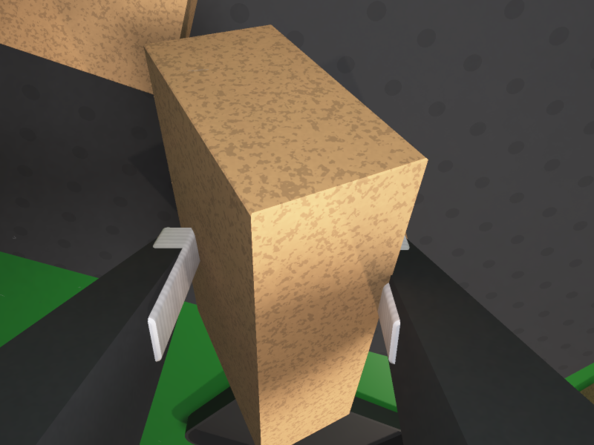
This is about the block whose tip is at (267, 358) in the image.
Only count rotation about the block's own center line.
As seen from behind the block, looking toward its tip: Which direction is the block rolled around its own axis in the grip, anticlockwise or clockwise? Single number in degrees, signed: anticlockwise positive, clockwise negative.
28
